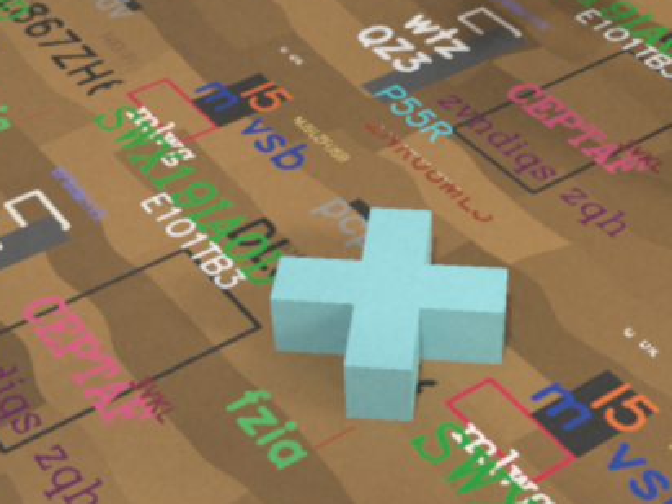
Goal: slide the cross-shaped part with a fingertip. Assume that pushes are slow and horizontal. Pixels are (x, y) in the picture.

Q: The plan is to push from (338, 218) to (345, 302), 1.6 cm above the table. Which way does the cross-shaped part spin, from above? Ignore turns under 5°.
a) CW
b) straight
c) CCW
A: c
